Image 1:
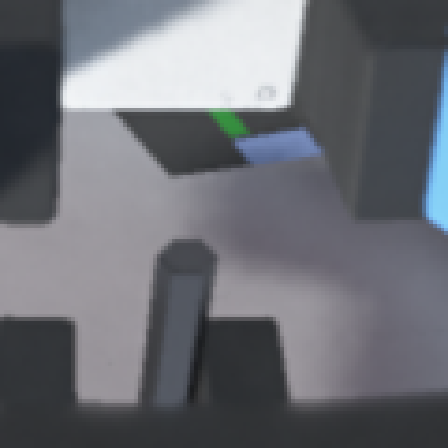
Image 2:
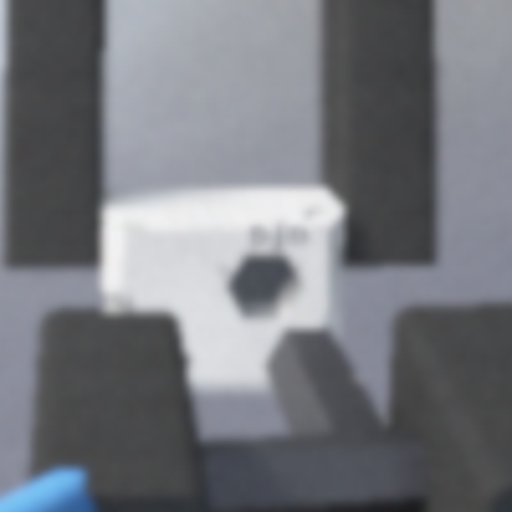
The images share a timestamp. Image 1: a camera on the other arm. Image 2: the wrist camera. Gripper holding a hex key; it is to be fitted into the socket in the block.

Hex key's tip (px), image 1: x=187, y=254
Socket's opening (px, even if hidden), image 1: x=203, y=76
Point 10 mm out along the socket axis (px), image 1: x=195, y=144
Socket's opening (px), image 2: x=265, y=286
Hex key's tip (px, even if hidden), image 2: x=306, y=362
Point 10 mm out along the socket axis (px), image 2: x=274, y=307
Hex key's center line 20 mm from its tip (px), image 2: x=336, y=423
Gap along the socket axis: 28.8 mm
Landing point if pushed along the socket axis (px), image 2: x=273, y=295
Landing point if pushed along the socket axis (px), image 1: x=210, y=71
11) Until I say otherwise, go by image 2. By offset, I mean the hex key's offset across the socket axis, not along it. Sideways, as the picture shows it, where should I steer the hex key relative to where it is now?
Further left
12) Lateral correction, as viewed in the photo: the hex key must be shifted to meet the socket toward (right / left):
Left
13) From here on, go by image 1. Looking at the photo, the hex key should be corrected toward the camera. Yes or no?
Yes
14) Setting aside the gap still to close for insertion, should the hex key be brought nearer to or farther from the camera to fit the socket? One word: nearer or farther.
nearer
